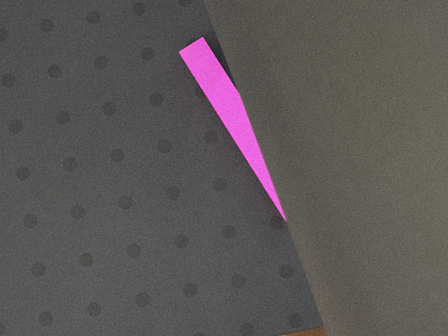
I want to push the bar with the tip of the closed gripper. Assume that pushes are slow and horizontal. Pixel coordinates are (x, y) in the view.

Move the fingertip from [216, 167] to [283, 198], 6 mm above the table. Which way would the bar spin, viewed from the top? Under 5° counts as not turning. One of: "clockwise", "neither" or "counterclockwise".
counterclockwise
